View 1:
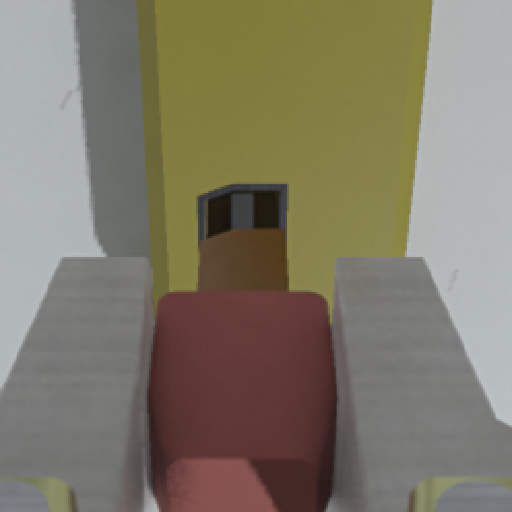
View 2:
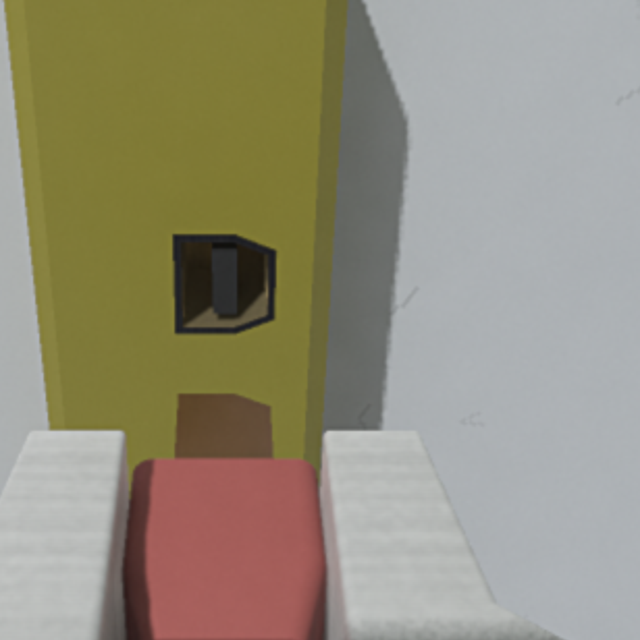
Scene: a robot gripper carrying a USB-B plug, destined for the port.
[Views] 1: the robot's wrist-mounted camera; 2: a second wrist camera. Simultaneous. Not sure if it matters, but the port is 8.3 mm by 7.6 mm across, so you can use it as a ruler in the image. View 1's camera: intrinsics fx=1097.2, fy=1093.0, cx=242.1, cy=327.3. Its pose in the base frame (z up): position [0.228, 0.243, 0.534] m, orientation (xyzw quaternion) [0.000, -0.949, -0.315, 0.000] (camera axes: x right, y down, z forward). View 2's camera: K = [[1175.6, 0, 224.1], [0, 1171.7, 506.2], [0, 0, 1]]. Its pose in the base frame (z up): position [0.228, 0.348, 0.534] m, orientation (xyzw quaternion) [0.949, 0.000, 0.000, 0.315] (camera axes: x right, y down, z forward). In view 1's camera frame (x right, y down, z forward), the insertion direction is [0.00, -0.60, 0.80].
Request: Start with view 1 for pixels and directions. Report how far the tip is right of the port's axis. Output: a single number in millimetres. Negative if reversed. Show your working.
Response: Tip at (242, 266), port at (242, 225)
Gap along the axis ≈ 15.8 mm
Pushed straight in, it lands at (242, 178)
Its miss has a component of 0.2 px right
Scale that way ≈ 10.01 px/mm
Offset = 0.2 / 10.01 = 0.0 mm
Answer: 0.0
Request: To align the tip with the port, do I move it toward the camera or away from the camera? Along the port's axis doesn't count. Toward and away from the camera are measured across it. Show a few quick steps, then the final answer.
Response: View 1: tip at (242, 266), port at (242, 225)
View 2: tip at (224, 433), port at (224, 285)
Let g be the gap along the axis, d the offset away from view 1's camera, and s the offset to the right in view 1
s ≈ 0.0 mm
In view 1 it looks 3.6 mm out along the axis: 0.52 g + 0.85 d = 3.6
In view 2 it looks 11.8 mm out along the axis: 0.44 g - 0.9 d = 11.8
Solving: g = 15.8 mm, d = -5.4 mm
Answer: Away
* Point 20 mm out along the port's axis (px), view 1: (242, 345)
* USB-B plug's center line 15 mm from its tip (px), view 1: (242, 375)
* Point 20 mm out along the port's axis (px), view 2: (224, 404)
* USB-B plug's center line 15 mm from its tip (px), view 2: (224, 550)
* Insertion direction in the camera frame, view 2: [0.00, -0.60, 0.80]
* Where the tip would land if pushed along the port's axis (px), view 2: (224, 339)
